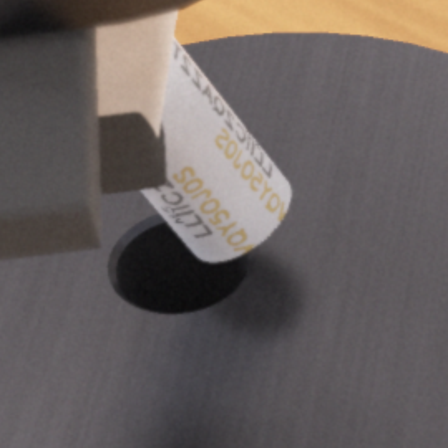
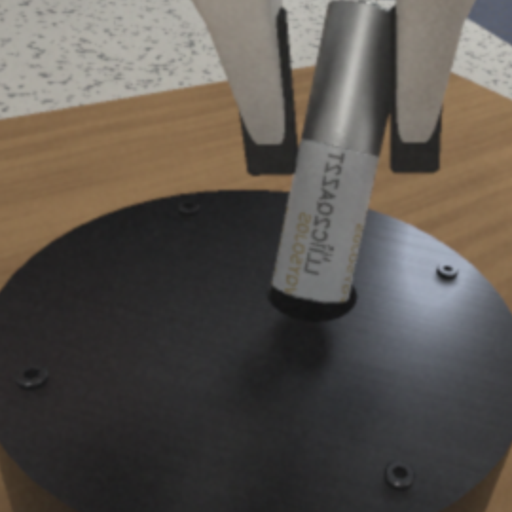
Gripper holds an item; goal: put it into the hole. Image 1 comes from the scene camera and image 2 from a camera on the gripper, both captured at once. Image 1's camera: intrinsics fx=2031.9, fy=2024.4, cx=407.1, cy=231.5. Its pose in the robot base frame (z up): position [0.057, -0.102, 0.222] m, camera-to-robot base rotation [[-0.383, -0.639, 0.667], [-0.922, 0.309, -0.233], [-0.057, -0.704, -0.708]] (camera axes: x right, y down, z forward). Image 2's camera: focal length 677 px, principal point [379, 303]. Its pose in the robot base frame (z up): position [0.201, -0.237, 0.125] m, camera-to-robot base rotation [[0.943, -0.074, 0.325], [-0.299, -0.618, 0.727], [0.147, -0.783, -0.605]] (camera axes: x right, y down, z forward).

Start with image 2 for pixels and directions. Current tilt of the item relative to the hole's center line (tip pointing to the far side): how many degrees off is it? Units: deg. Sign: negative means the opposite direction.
-25.6

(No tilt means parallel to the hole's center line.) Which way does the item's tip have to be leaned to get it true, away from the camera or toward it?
Away

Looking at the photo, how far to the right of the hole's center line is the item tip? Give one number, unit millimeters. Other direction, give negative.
0

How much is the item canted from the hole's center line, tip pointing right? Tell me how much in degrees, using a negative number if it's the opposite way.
-5.6

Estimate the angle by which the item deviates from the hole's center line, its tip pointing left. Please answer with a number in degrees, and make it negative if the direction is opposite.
5.6

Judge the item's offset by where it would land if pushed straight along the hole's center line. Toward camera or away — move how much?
8 mm away from the camera.

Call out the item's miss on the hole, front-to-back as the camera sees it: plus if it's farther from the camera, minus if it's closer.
-8 mm

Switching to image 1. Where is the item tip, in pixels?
[242, 219]

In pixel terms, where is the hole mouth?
[181, 260]

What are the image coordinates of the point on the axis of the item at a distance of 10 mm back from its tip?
[197, 163]

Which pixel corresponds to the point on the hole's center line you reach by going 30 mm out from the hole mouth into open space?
[145, 76]

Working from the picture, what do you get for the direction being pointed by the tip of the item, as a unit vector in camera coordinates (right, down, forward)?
[0.49, 0.65, 0.58]

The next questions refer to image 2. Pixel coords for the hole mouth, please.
[311, 292]

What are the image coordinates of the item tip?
[309, 292]

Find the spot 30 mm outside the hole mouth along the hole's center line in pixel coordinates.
[326, 155]

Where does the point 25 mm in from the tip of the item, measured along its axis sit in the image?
[338, 158]

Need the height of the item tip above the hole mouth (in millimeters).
6 mm

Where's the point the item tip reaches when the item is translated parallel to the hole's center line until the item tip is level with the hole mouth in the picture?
[307, 318]

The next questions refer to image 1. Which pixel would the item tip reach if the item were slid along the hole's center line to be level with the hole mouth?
[248, 254]
